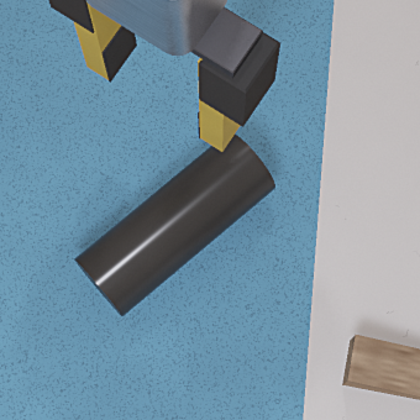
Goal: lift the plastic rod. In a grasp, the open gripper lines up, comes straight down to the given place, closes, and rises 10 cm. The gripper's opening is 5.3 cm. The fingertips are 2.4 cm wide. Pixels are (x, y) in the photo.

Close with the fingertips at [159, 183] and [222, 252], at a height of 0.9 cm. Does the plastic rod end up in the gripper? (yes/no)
yes
